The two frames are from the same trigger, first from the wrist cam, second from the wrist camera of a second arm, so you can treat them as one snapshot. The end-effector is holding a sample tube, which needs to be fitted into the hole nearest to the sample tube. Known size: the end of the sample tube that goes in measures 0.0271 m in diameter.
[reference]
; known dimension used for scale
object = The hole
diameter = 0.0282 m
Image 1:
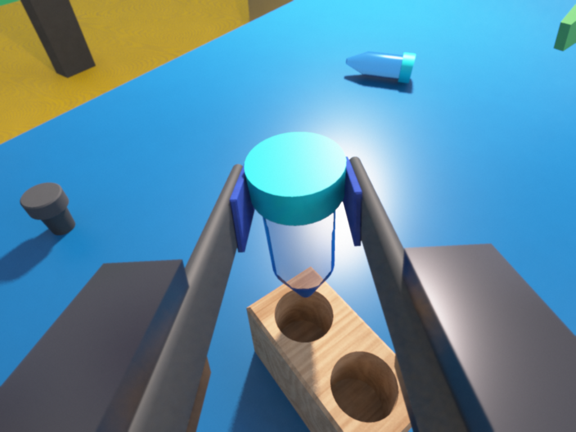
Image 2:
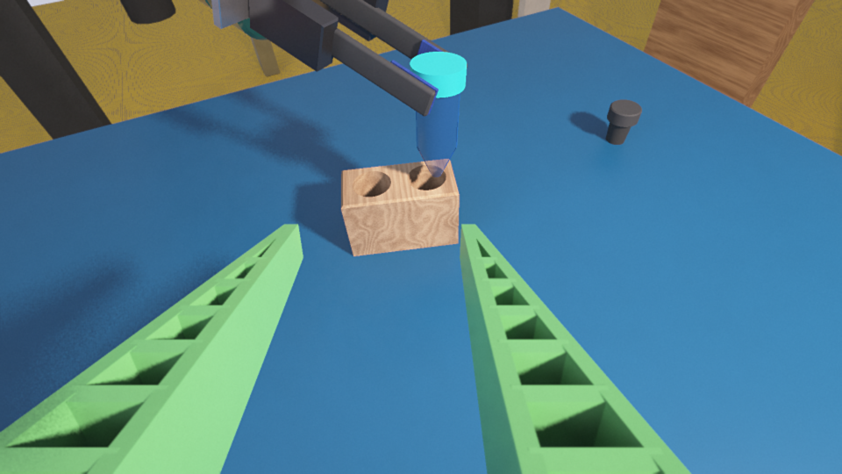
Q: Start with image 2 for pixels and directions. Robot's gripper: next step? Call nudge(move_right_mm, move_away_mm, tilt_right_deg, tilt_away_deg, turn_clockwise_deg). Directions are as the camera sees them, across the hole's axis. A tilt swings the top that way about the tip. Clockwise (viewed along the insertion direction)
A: nudge(-6.8, 5.1, -2, -3, 0)
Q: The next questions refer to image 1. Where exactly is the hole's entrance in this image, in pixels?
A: [303, 313]
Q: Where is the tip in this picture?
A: [305, 291]
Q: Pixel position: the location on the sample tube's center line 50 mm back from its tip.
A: [299, 221]
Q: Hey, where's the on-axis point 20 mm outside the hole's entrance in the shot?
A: [305, 292]
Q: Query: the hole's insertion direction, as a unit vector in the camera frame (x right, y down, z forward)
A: [0.01, 0.68, 0.73]
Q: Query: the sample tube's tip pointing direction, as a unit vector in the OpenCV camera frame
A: [0.08, 0.68, 0.73]
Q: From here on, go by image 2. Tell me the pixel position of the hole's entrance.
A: [426, 177]
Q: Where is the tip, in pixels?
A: [436, 174]
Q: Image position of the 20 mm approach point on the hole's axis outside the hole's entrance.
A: [425, 155]
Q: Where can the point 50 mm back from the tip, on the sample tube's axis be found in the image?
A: [437, 109]
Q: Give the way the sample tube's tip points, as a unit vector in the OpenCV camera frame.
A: [0.01, 0.71, 0.71]
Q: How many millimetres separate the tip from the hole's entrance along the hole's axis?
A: 6.5 mm
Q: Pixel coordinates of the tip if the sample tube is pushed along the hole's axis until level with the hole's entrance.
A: [436, 181]
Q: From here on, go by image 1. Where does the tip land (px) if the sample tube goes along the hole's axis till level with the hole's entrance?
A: [305, 298]
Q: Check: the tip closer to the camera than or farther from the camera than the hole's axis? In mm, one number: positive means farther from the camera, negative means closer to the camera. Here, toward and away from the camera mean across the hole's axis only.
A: 8.5
